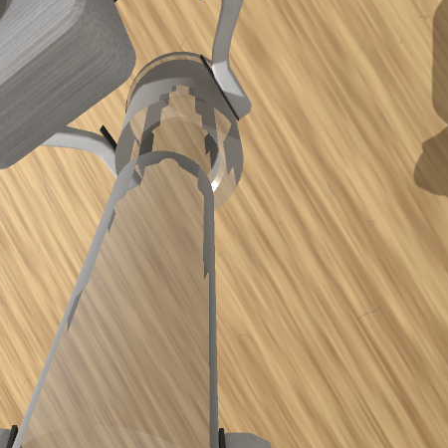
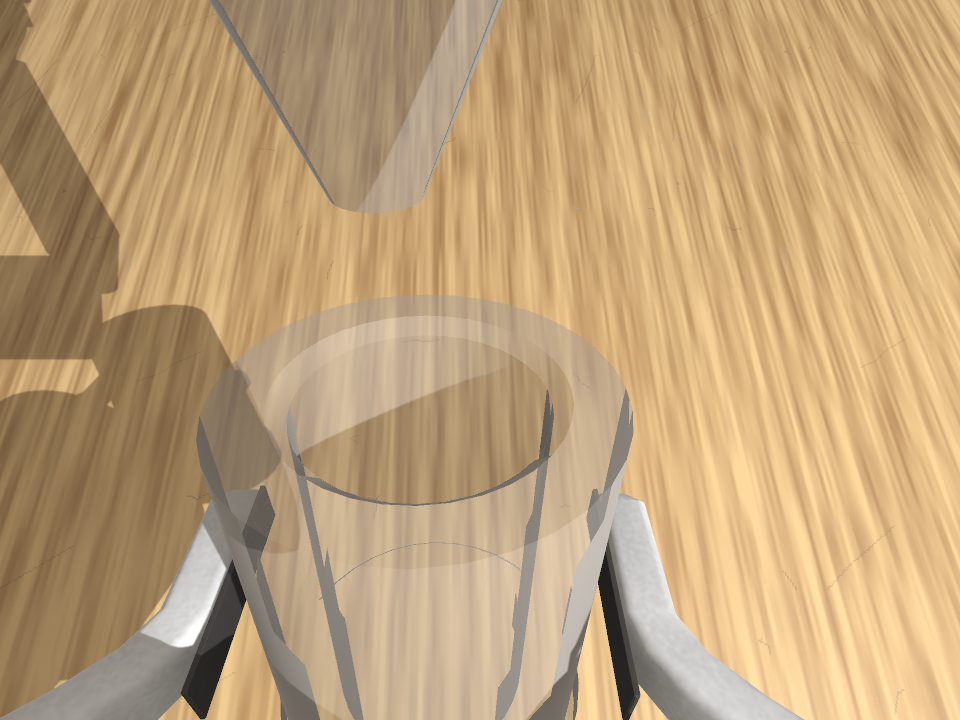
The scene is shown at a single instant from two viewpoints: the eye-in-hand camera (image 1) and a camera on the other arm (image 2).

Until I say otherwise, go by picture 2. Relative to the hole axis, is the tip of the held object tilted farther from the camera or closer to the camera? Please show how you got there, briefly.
If it were straight, the held object would be seen about 73° from end-on
It's seen about 70° from end-on
Its back end leans 73 - 70 = 3° closer to the camera, so its tip points farther from the camera
Final answer: farther

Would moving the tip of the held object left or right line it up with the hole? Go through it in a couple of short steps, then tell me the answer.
Tip at (376, 194), hole at (422, 389)
Gap along the axis ≈ 24.6 mm
Pushed straight in, it lands at (395, 439)
Its miss has a component of 29.8 px left
Scale that way ≈ 9.45 px/mm
Offset = 29.8 / 9.45 = 3.2 mm
Final answer: right

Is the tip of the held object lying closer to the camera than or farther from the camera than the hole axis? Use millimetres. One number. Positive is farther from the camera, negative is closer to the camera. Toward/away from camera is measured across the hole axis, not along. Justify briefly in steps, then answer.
Picture 2: tip at (376, 194), hole at (422, 389)
Picture 1: tip at (168, 169), hole at (178, 163)
Let g be the gap along the axis, d the offset away from picture 2's camera, and s the offset to the right in picture 2
s ≈ -3.2 mm
In picture 2 it looks 14.9 mm out along the axis: 0.8 g + 0.6 d + 0.02 s = 14.9
In picture 1 it looks -3.3 mm across the axis (right is positive): 0.69 d - 0.73 s = -3.3
Solving: g = 24.8 mm, d = -8.2 mm
Final answer: -8.2
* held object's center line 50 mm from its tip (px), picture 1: (156, 239)
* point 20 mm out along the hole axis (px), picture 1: (178, 186)
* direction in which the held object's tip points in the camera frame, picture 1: [0.07, -0.54, 0.84]
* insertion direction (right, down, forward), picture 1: [0.04, -0.58, 0.81]
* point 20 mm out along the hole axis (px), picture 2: (416, 217)
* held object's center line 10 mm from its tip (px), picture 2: (364, 44)
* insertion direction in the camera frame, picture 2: [-0.03, 0.83, 0.56]
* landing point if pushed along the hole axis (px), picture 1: (170, 142)

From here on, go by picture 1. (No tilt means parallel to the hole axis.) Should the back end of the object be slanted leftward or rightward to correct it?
It should be slanted rightward.

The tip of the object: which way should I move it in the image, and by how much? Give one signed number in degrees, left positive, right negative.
2°

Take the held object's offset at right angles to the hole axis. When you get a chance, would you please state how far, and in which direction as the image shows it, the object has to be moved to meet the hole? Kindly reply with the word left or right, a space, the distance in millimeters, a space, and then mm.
right 3.4 mm

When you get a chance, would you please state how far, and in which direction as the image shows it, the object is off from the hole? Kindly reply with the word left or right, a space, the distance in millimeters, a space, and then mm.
left 3.4 mm
